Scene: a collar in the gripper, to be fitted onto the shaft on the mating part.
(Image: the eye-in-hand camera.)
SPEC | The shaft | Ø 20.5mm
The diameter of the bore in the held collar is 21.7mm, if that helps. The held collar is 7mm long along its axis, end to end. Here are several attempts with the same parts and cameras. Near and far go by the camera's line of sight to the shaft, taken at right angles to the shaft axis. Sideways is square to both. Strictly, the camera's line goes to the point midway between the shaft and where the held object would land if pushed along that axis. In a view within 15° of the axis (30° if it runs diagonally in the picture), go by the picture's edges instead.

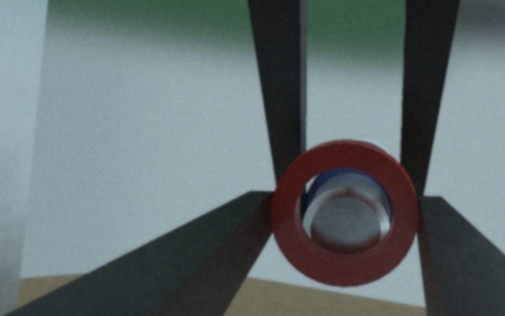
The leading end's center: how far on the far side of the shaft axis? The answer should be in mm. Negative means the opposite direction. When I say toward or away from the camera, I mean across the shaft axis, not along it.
-5.5
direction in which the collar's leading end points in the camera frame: [0.01, -0.19, 0.98]

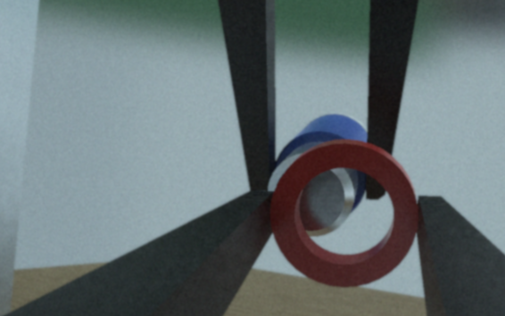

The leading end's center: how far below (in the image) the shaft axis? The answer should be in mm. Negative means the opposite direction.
2.1
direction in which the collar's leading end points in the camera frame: [0.01, -0.19, 0.98]

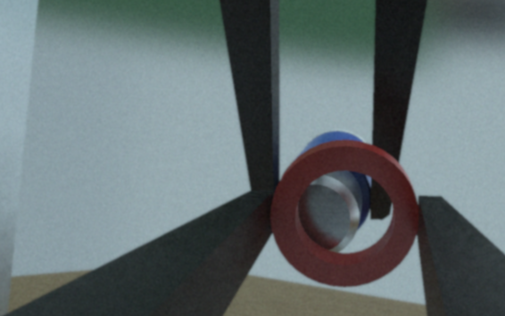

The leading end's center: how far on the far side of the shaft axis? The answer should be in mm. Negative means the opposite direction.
-5.2
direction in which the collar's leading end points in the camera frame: [-0.05, -0.25, 0.97]

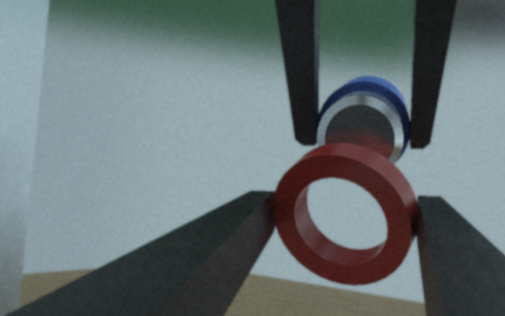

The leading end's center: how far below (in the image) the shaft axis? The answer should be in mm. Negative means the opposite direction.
15.0
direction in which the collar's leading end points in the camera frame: [0.29, -0.41, 0.86]

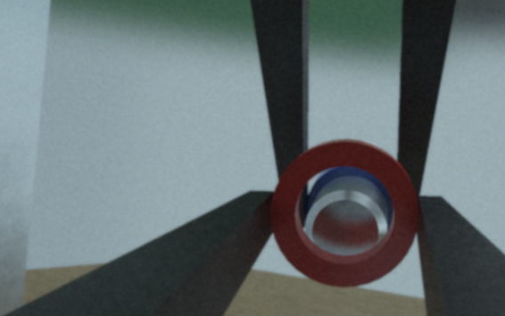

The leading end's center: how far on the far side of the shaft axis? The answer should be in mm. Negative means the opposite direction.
-8.2
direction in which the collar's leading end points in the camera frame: [-0.02, -0.14, 0.99]

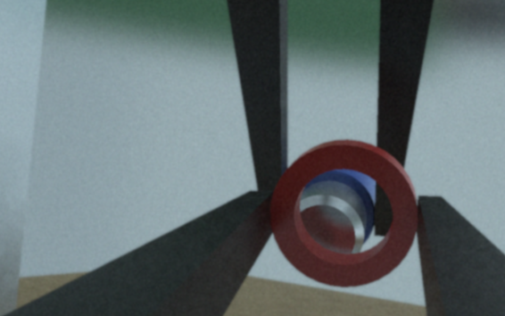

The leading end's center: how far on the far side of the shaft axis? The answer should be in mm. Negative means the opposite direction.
-11.0
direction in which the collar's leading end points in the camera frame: [0.04, -0.22, 0.97]

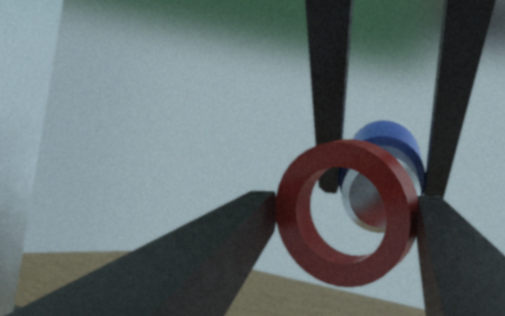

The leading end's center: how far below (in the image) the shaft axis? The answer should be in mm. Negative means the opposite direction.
-0.6
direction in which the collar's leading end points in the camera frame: [0.35, -0.15, 0.92]

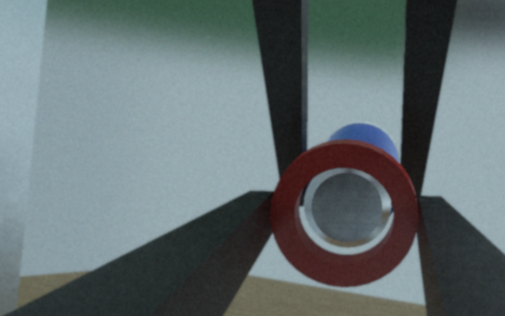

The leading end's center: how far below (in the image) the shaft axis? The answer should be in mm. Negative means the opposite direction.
0.0
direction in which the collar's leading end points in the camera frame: [0.01, -0.19, 0.98]
